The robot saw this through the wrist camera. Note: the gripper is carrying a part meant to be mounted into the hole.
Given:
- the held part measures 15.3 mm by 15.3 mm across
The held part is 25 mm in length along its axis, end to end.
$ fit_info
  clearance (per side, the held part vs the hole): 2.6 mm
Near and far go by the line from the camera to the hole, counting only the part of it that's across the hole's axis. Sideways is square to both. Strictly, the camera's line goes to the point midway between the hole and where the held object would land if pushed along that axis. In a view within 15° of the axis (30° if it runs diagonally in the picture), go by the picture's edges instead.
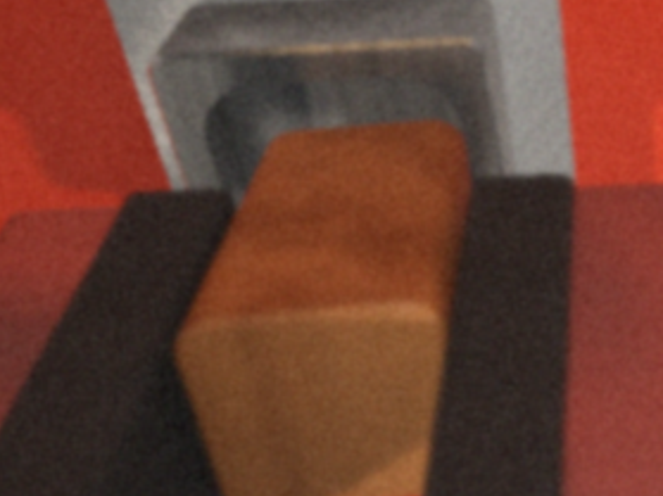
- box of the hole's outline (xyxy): [188, 73, 484, 289]
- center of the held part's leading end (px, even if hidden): [378, 207]
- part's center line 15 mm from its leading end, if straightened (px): [347, 332]
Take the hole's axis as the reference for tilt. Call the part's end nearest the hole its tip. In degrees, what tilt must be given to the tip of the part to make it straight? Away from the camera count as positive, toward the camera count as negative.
-5°
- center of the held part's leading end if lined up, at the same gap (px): [338, 217]
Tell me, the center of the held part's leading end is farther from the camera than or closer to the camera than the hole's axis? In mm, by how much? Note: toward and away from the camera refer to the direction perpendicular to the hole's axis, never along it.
2.0 mm closer
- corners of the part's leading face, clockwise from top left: [267, 135], [457, 120], [479, 272], [305, 289]
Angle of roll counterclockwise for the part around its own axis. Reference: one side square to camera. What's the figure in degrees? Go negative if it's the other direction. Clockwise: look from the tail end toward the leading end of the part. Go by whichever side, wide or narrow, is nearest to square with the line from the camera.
20
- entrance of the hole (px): [347, 187]
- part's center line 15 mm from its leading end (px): [352, 316]
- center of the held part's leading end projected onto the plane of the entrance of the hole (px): [386, 177]
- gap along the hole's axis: 4.4 mm
